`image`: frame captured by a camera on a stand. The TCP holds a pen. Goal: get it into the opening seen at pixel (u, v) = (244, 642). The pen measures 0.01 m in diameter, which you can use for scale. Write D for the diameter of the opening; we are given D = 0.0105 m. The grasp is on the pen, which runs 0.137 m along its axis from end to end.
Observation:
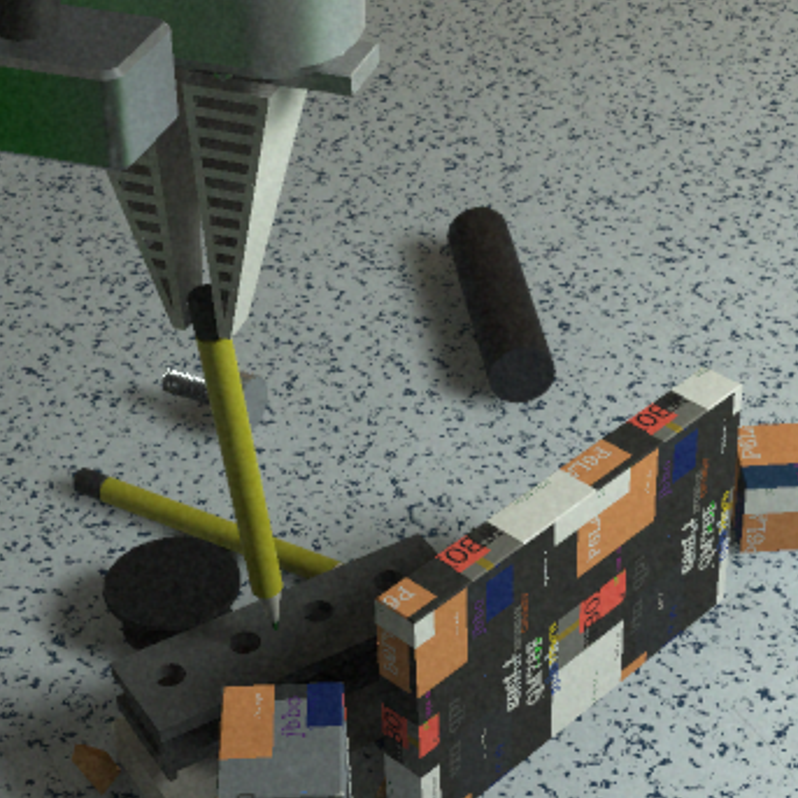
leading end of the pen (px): (276, 629)
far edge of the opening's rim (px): (243, 631)
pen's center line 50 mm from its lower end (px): (252, 518)
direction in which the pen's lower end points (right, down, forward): [0.09, 0.70, 0.71]
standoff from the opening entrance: 3 mm
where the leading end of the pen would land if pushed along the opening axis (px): (276, 636)

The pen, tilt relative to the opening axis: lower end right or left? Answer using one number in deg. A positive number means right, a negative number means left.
4

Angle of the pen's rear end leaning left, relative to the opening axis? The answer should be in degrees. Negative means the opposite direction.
4

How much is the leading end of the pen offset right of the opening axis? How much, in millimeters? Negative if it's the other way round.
10

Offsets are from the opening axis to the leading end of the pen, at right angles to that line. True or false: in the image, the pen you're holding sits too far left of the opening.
False

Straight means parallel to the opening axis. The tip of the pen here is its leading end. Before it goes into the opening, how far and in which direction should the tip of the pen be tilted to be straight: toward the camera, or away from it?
4° toward the camera
